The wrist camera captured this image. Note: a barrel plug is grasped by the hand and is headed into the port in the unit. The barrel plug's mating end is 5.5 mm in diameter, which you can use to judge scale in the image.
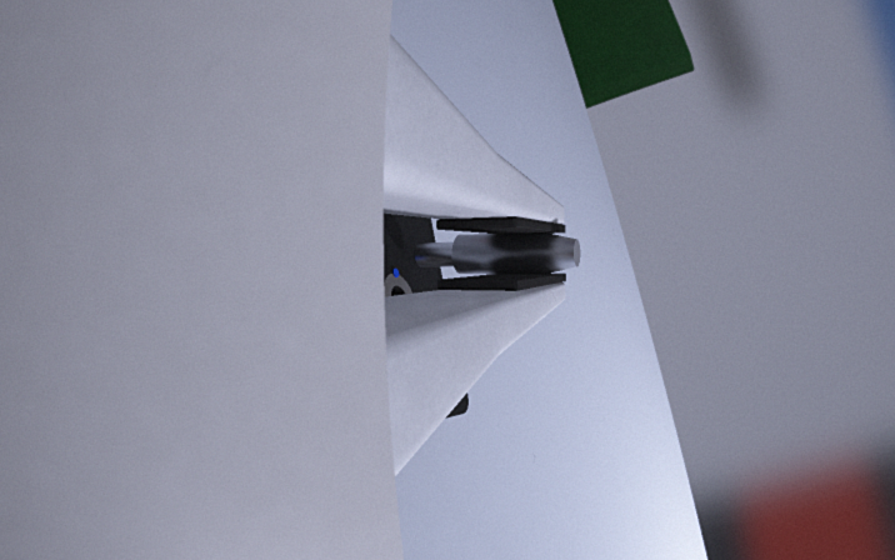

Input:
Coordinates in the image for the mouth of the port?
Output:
[399, 299]

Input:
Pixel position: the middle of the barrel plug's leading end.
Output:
[417, 254]

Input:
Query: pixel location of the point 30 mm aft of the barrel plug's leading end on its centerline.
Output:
[542, 253]

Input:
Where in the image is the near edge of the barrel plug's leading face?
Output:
[413, 255]

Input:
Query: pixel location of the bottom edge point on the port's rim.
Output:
[404, 312]

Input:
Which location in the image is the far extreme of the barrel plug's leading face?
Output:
[421, 253]

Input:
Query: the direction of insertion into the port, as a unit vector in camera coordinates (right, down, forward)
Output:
[-0.92, 0.29, 0.28]

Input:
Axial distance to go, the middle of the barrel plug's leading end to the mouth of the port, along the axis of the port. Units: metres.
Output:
0.0026 m

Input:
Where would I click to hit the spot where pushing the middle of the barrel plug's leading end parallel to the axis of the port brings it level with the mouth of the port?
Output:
[408, 258]

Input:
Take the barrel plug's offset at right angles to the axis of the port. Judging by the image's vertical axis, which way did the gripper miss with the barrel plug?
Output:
Up

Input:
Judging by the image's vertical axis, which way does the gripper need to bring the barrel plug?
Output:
Down

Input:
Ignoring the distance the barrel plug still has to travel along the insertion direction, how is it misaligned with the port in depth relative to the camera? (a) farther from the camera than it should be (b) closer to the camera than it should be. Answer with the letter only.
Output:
a

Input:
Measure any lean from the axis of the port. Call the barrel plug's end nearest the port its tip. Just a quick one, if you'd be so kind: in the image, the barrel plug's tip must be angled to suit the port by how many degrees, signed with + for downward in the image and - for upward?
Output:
+16.4°

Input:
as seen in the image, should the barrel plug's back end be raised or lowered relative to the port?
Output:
it should be raised.
